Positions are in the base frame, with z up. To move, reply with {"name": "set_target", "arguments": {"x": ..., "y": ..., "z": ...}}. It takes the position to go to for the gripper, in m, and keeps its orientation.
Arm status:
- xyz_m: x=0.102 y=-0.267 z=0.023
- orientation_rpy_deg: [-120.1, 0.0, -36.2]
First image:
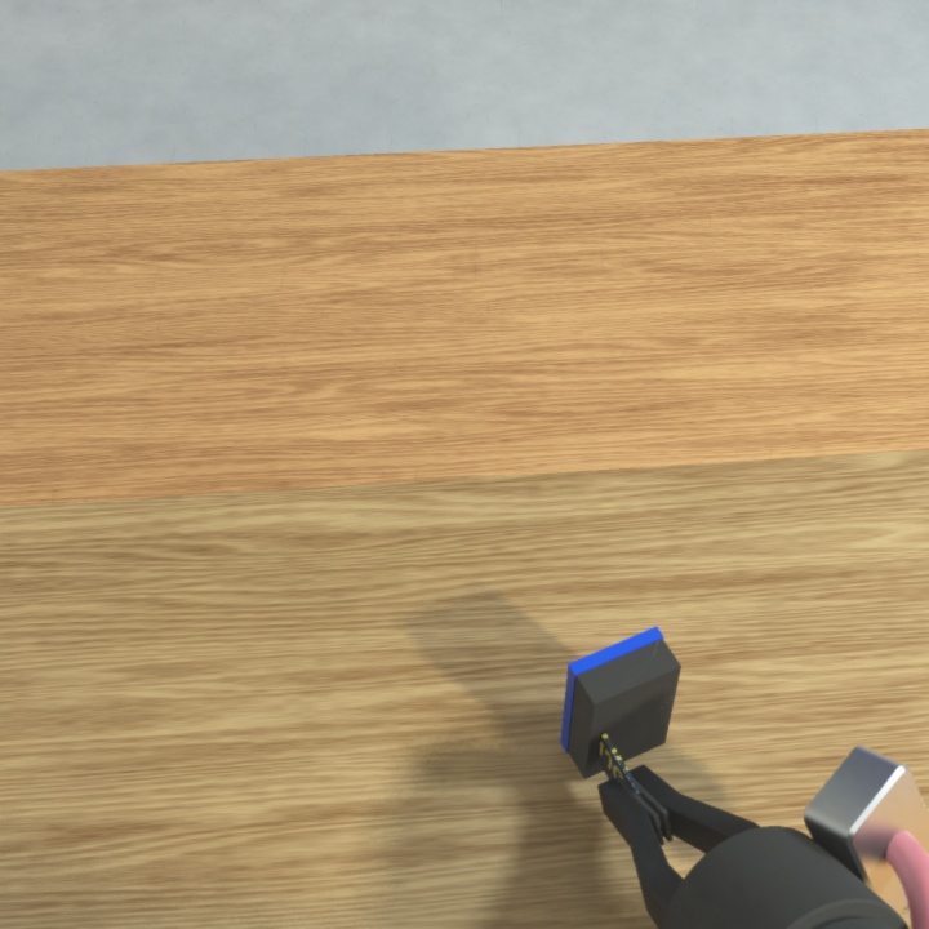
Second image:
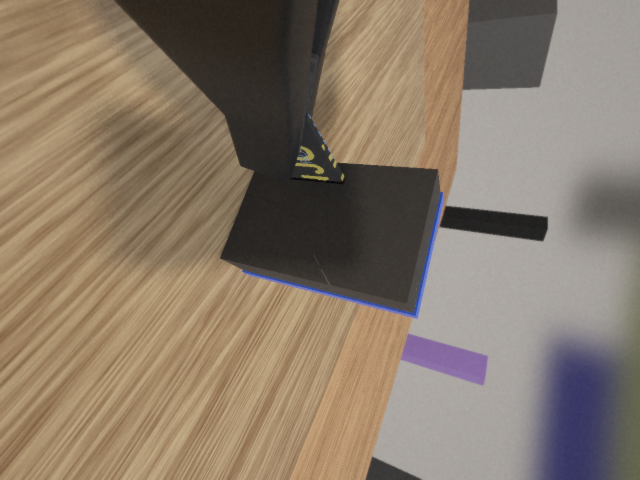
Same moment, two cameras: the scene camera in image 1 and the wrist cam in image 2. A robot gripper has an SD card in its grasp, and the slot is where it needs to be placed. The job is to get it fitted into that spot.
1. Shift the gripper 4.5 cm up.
{"name": "set_target", "arguments": {"x": 0.102, "y": -0.267, "z": 0.068}}

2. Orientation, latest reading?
[-120.1, 0.0, -36.2]
